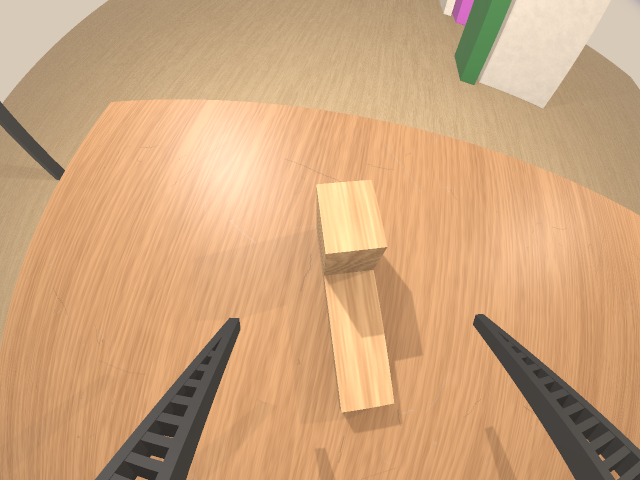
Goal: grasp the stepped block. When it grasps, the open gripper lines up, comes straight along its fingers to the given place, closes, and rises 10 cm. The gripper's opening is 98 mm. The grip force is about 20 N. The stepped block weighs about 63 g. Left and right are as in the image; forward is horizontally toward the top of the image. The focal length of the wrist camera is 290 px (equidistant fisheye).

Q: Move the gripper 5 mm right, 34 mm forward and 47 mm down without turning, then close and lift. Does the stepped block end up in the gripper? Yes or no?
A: No

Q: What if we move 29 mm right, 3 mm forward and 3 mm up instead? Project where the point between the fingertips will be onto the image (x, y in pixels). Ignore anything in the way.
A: [434, 313]

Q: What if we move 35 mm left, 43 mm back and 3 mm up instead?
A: [272, 434]

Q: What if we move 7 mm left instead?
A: [346, 326]

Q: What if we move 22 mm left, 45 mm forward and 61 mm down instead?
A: [312, 265]

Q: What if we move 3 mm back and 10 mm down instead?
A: [360, 334]

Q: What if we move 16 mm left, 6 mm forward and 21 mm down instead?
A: [321, 318]

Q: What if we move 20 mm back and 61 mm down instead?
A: [348, 369]

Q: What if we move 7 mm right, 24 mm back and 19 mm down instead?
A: [374, 382]
